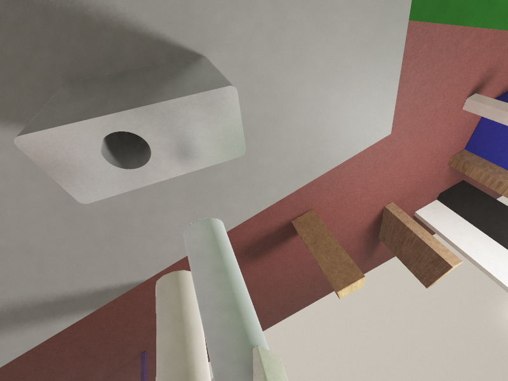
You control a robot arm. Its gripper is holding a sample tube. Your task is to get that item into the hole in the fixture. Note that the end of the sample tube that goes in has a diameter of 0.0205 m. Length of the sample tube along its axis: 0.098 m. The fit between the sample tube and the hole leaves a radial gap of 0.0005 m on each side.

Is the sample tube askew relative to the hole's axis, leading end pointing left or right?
Left
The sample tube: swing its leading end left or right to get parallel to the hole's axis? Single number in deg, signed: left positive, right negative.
-3.0
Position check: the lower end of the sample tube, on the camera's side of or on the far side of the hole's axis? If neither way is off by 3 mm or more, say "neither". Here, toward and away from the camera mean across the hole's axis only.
Far side
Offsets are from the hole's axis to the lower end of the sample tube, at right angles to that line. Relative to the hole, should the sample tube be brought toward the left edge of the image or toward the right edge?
It should be brought toward the left edge.
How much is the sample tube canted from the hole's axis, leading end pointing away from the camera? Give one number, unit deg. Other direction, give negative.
-5.4
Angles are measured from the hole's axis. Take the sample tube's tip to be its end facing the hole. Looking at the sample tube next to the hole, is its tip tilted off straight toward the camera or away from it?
Its tip is tilted off toward the camera.
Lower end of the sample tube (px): (203,228)
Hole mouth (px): (126,151)
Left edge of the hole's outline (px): (100,151)
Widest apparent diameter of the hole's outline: 51 px
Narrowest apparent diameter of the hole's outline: 37 px
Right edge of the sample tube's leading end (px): (220,225)
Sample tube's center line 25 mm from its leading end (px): (217,275)
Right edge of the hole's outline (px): (150,151)
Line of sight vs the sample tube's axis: 58.4°
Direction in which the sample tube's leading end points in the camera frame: [-0.38, -0.71, 0.59]
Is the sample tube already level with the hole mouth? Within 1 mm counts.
No
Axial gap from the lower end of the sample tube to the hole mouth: 36.5 mm
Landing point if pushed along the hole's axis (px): (192,184)
